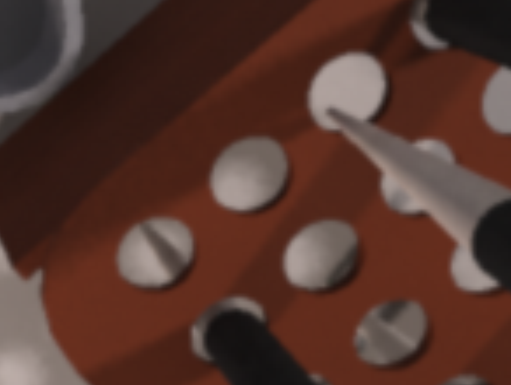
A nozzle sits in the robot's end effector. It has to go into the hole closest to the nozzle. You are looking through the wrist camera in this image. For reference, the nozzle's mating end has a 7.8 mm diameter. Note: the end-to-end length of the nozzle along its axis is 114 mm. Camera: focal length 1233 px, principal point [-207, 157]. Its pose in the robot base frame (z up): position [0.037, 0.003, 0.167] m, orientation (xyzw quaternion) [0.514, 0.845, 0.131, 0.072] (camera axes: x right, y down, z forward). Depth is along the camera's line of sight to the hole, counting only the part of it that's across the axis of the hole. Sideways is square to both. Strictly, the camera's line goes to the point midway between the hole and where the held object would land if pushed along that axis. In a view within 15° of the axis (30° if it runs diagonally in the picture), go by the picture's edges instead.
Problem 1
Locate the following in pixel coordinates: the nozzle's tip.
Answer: [331, 112]
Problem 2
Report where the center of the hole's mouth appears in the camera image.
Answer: [351, 94]
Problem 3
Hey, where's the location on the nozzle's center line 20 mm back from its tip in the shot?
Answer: [396, 156]
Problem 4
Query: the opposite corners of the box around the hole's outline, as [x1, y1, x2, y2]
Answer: [309, 54, 393, 134]
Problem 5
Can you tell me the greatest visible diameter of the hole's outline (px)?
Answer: 88
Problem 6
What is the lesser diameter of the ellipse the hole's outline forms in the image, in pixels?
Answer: 76
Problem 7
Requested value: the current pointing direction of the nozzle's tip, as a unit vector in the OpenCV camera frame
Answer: [0.03, -0.30, 0.95]
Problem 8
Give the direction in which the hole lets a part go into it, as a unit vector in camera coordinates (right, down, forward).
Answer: [-0.01, -0.30, 0.96]
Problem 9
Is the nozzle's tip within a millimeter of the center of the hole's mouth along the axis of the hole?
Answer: yes
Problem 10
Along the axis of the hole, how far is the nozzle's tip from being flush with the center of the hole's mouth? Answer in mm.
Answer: 0 mm
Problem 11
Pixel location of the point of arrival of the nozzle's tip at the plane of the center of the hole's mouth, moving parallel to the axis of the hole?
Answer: [330, 112]
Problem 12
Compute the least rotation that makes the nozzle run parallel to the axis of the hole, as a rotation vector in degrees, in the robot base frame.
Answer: [-2, -1, 0]
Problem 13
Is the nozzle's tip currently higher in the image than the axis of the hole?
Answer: no
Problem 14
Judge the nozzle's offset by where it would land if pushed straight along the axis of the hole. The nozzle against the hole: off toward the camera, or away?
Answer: toward the camera
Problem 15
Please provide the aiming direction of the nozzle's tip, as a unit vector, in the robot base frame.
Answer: [-0.02, 0.04, -1.00]
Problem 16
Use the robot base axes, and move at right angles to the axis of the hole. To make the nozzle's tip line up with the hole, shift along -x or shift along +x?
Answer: -x
